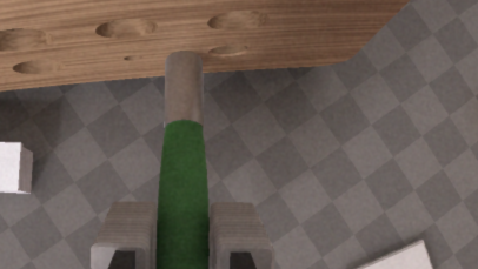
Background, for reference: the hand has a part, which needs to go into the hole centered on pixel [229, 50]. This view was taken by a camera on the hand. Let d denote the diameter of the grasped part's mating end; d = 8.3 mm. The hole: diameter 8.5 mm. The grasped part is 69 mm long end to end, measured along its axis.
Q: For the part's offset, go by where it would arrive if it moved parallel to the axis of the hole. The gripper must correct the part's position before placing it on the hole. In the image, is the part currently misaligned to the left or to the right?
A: To the left
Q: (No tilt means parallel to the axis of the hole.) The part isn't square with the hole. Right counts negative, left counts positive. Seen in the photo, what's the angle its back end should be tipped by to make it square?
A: -3.3°
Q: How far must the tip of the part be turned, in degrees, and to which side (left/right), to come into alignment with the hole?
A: 3.3 degrees, left
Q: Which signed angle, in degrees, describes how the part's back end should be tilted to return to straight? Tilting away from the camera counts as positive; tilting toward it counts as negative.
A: +21.4°
